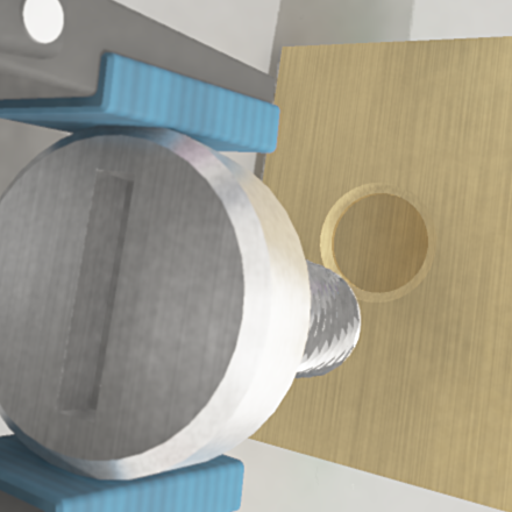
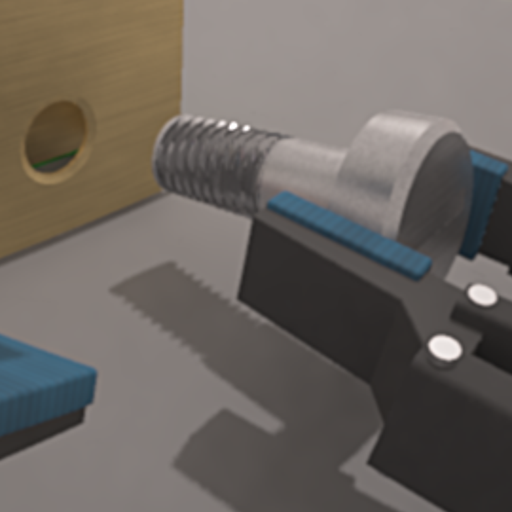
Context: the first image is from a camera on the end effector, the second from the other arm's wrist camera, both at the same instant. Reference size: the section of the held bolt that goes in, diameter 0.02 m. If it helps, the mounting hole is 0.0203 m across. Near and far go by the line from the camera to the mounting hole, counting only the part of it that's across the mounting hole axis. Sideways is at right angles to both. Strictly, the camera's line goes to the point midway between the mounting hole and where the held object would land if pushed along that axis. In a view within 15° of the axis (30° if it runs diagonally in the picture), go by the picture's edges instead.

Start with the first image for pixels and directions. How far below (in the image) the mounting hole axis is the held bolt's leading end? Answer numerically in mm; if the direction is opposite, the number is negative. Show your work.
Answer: Tip at [307, 318], mounting hole at [376, 241]
Gap along the axis ≈ 25.2 mm
Pushed straight in, it lands at [364, 327]
Its miss has a component of 86.4 px toward the bottom of the picture
Scale that way ≈ 5.04 px/mm
Offset = 86.4 / 5.04 = 17.1 mm
Final answer: 17.1

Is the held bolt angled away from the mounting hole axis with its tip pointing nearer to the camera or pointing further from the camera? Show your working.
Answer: If it were straight, the held bolt would be seen about 27° from end-on
It's seen about 19° from end-on
Its back end leans 27 - 19 = 8° nearer to the camera, so its tip points further from the camera
Final answer: Further
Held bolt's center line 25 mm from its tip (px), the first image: [253, 312]
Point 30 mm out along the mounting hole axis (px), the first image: [308, 217]
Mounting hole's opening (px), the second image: [59, 139]
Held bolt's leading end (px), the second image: [178, 153]
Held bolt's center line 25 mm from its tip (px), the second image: [257, 174]
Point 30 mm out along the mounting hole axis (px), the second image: [139, 181]
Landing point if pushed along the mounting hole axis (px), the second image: [111, 122]

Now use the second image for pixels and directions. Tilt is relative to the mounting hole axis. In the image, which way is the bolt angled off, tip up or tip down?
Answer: Tip down

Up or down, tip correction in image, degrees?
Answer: Up 7°
